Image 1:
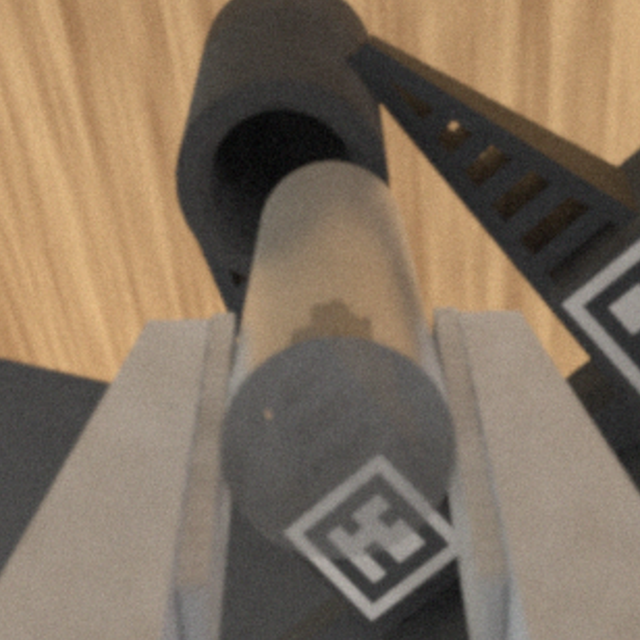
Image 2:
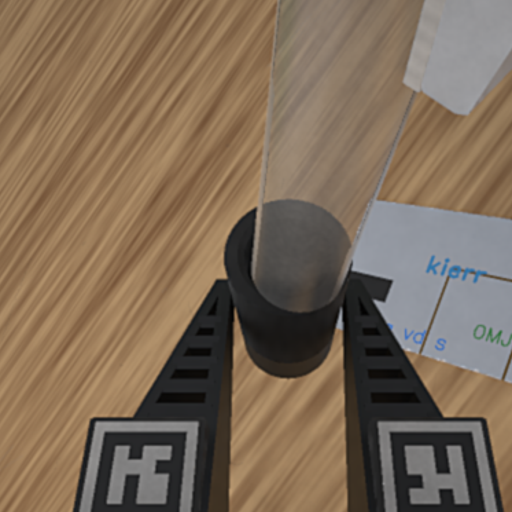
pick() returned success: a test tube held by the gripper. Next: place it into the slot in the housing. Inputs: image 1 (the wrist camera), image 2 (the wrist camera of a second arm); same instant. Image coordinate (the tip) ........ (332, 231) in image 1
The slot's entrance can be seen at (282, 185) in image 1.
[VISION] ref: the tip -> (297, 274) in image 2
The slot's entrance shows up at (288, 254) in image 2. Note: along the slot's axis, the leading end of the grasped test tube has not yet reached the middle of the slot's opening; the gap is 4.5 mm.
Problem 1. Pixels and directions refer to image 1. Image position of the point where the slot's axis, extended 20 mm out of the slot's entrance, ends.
(278, 260)
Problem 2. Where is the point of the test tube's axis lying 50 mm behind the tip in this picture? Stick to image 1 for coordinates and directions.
(336, 380)
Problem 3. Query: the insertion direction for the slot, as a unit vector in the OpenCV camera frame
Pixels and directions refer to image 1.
[-0.05, -0.49, 0.87]
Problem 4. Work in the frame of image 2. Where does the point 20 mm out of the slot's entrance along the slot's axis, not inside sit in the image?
(288, 187)
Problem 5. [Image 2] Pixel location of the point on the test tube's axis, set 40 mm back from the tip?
(351, 47)
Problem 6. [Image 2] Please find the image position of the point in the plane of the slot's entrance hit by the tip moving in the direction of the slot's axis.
(296, 285)
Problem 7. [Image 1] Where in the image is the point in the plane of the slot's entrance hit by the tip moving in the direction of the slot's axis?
(331, 215)
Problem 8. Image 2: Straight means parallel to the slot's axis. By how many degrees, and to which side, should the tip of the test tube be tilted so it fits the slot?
6° to the right
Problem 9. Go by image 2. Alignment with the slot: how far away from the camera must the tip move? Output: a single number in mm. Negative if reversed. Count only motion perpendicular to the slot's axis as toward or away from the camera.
6
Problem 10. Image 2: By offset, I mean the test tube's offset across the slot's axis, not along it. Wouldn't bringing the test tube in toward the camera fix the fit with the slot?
No
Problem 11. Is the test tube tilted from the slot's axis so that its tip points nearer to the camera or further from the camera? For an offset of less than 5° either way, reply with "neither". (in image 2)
nearer
